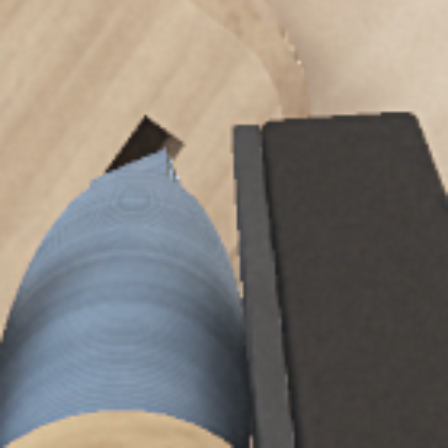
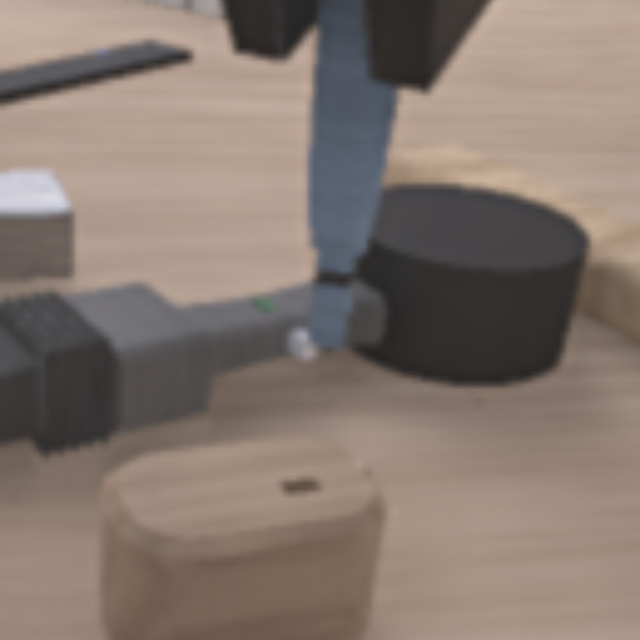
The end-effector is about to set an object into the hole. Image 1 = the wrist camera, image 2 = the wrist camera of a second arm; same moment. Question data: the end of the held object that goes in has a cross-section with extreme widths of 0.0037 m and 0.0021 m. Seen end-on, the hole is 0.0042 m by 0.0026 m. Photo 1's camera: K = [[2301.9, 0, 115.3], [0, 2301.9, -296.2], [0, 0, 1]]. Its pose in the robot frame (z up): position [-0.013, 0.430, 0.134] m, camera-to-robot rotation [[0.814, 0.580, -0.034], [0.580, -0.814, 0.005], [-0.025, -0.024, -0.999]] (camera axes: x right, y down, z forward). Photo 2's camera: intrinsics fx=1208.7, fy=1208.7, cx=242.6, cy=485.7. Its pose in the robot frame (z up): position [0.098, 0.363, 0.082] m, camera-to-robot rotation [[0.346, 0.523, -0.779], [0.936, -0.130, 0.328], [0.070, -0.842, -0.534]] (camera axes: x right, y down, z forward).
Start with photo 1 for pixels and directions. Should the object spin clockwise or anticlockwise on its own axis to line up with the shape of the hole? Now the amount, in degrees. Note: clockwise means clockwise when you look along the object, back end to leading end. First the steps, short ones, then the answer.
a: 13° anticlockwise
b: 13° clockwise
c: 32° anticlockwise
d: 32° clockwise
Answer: Across its leading end, its midline runs from (100, 200) to (175, 169)
Matched to the hole, that would run from (114, 218) to (161, 151)
So it's rolled about 32° clockwise
So: c
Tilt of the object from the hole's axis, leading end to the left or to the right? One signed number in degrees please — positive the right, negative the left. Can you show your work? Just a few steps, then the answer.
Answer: Leading end at (137, 184)
30 mm back along its center line: (123, 356)
If it were straight, that would be at (123, 356)
The difference has a component of 0.0 px to the right
At about 31.03 px/mm, that's 0.0 / 31.03 = 0.0 mm
Its back end leans asin(0.0 / 30) = 0° that way
So: 0
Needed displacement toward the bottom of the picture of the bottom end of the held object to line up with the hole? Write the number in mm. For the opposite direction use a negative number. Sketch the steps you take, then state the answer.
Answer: Leading end at (137, 184), hole at (142, 162)
Gap along the axis ≈ 16.6 mm
Pushed straight in, it lands at (142, 126)
Its miss has a component of 35.6 px toward the top of the picture
Scale that way ≈ 19.15 px/mm
Offset = 35.6 / 19.15 = 1.9 mm
So: 1.9
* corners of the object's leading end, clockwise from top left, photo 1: (91, 179), (166, 147), (184, 190), (109, 221)
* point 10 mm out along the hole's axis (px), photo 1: (139, 198)
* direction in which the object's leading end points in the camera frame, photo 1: [0.02, 0.02, 1.00]
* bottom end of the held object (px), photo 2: (325, 343)
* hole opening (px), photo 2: (300, 486)
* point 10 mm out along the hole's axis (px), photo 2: (309, 405)
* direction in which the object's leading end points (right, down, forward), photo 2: [-0.07, 0.84, 0.53]
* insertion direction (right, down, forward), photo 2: [-0.07, 0.84, 0.53]
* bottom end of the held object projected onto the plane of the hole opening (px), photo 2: (309, 479)
